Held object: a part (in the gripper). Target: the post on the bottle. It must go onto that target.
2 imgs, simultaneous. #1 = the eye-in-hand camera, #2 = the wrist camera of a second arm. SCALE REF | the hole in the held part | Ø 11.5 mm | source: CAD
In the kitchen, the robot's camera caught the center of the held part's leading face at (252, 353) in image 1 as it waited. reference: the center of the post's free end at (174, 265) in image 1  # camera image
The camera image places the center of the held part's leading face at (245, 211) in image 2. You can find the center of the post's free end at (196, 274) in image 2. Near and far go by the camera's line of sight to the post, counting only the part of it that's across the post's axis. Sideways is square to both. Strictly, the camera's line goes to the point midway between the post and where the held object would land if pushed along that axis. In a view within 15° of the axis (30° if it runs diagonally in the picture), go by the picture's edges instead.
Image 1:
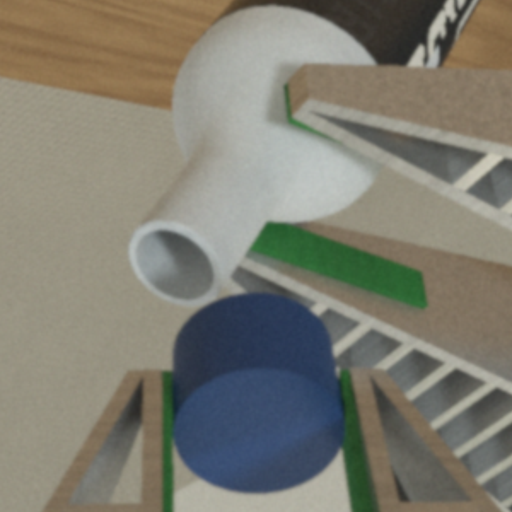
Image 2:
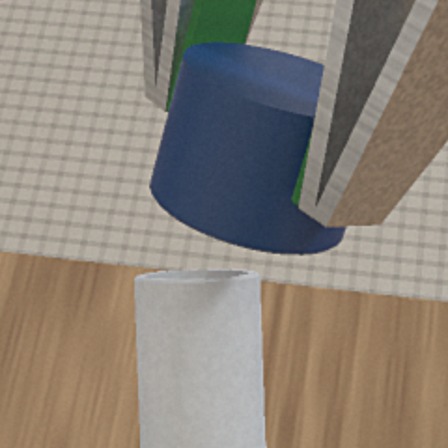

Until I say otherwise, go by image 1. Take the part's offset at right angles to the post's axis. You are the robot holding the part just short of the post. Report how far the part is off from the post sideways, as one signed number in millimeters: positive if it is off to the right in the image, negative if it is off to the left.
+11.5 mm
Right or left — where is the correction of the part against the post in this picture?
Left
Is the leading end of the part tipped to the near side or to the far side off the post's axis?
Far side
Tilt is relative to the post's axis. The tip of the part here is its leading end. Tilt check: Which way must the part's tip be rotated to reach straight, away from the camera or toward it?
The tip must be rotated 13° toward the camera.
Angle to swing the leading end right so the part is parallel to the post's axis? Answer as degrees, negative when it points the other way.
+22
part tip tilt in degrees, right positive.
-22
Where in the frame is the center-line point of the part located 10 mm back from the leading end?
(258, 423)
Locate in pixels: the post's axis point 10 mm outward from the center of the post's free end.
(132, 324)
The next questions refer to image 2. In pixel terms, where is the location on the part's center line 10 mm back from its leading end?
(279, 94)
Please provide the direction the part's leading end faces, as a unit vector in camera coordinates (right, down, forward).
[-0.23, 0.90, 0.38]
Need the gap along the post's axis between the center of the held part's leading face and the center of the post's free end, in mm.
5.8
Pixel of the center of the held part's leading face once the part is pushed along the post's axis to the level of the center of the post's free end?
(248, 284)
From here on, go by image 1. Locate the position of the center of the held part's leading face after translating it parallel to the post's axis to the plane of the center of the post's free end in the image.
(273, 317)
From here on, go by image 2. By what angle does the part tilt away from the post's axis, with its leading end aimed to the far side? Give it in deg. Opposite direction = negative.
+19
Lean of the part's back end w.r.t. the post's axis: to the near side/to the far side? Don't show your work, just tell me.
Near side
